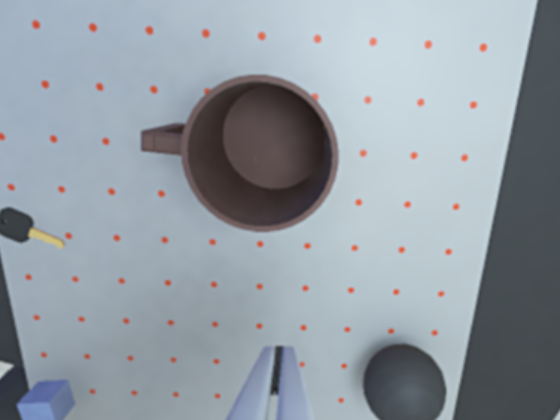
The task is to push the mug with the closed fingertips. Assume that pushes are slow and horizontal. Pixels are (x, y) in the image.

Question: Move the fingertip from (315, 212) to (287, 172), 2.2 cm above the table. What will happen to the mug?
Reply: It slides along with almost no turn.

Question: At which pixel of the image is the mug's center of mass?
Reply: (261, 144)

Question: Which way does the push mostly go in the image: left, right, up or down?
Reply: up
